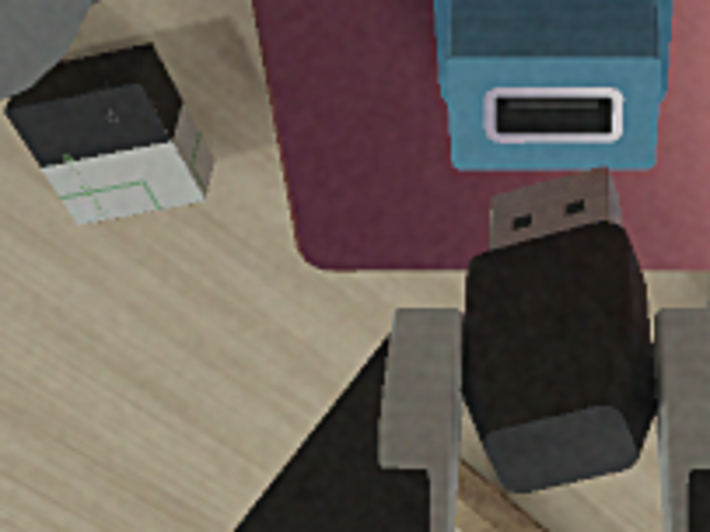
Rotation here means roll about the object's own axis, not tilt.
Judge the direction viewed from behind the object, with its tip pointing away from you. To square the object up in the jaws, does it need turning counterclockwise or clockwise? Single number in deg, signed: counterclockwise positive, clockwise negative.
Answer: -18
